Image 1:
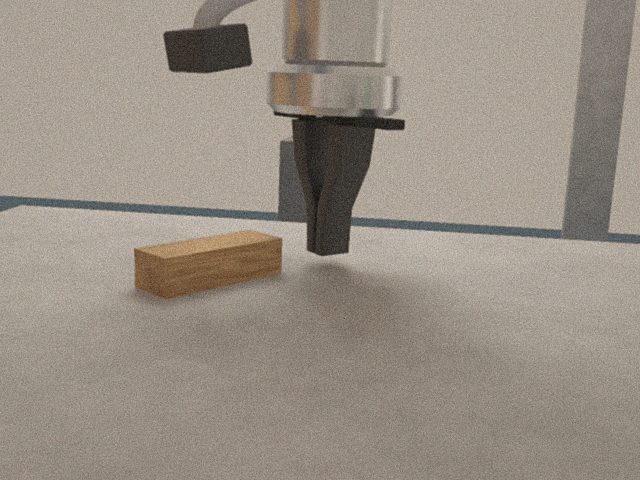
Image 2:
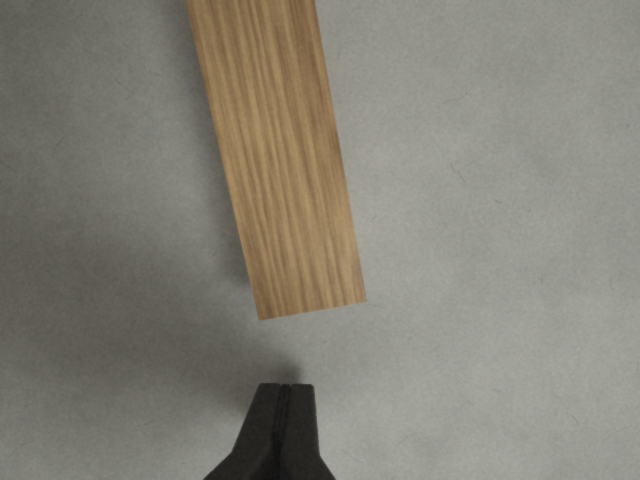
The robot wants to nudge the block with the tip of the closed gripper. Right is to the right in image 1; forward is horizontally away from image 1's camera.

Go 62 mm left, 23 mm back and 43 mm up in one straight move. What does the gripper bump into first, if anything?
Nothing
